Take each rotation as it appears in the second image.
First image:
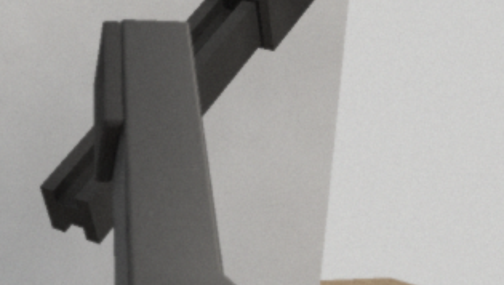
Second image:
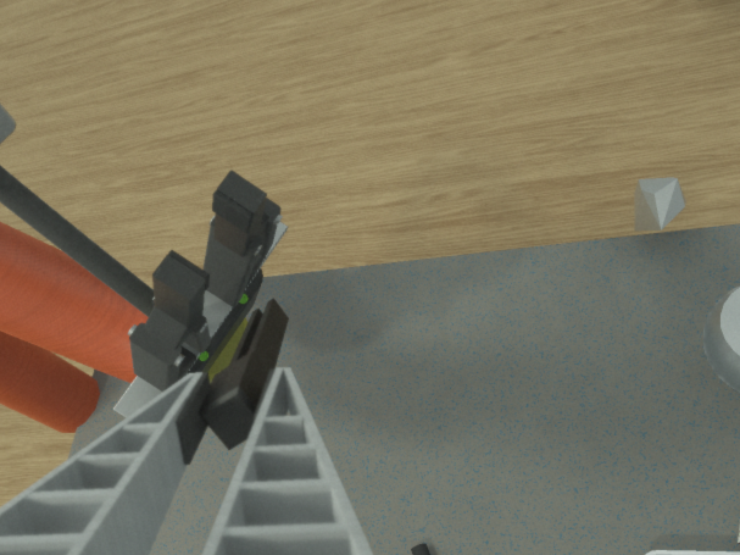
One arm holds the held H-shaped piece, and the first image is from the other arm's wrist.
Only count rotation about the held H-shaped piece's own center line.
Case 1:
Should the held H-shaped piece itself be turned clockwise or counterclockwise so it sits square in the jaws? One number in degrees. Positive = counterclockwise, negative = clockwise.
-29.2
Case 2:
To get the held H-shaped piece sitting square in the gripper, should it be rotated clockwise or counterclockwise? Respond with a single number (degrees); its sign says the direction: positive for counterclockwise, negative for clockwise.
-29.2
